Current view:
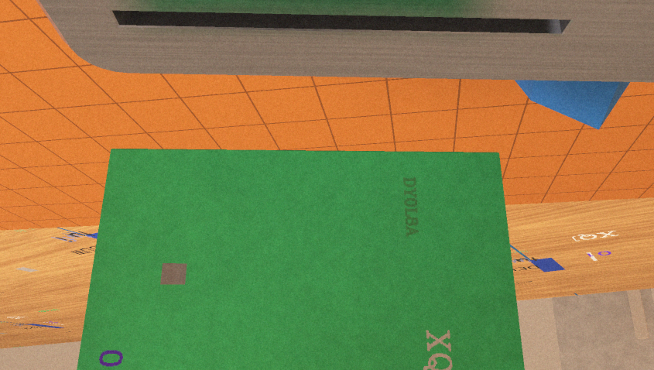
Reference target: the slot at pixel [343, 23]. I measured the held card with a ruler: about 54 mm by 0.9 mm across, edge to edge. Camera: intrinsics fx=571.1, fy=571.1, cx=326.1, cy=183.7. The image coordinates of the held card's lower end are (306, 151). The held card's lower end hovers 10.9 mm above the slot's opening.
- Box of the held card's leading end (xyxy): [121, 147, 489, 154]
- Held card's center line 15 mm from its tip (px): (304, 255)
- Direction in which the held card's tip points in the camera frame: [0.00, -0.93, 0.36]
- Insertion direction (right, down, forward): [0.00, -0.93, 0.36]
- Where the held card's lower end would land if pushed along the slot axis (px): (307, 83)
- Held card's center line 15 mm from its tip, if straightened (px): (304, 255)
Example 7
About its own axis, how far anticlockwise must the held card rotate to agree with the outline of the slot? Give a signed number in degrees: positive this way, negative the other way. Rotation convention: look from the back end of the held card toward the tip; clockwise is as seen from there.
-1
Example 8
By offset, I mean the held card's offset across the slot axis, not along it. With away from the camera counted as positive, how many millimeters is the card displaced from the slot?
14.1 mm
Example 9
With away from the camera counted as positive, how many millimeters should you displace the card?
-14.1 mm
